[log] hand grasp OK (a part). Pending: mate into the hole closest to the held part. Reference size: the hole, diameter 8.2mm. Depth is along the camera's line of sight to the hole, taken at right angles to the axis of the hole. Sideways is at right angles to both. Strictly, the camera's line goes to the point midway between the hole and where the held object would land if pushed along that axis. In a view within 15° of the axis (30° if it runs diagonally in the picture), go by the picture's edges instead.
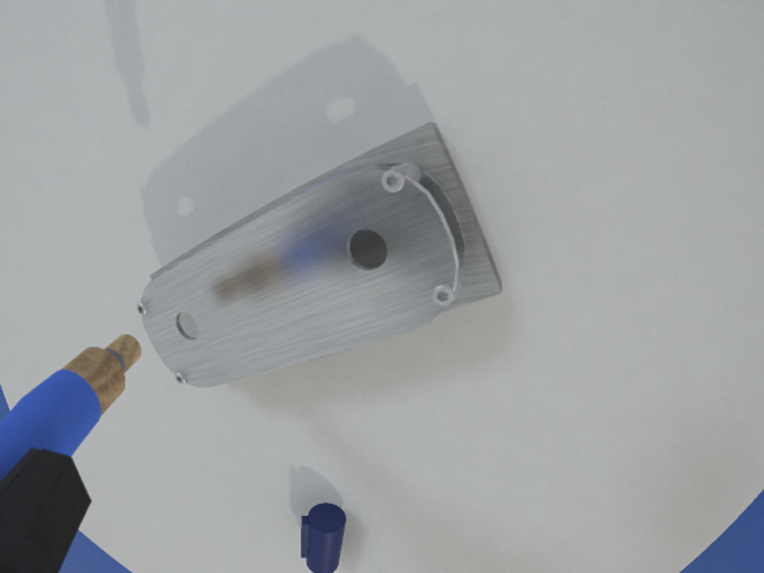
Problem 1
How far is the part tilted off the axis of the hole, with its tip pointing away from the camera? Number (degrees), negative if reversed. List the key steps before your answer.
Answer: If it were straight, the part would be seen about 59° from end-on
It's seen about 42° from end-on
Its back end leans 59 - 42 = 17° toward the camera, so its tip points away from the camera
So: 17
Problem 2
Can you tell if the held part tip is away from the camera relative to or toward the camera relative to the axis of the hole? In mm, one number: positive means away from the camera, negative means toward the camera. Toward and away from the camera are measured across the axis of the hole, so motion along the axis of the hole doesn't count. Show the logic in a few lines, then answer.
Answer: Tip at [129, 347], hole at [186, 326]
Gap along the axis ≈ 18.5 mm
Pushed straight in, it lands at [178, 316]
Its miss has a component of 2.2 px away from the camera
Scale that way ≈ 2.32 px/mm
Offset = 2.2 / 2.32 = 0.9 mm
So: 0.9
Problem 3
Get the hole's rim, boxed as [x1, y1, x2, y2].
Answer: [175, 312, 198, 340]
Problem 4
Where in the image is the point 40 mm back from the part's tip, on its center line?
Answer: [25, 448]
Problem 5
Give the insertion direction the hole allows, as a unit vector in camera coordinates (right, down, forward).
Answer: [0.31, -0.35, 0.88]
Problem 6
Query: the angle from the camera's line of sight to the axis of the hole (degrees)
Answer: 50 degrees
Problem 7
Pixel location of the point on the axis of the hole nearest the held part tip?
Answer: [138, 358]
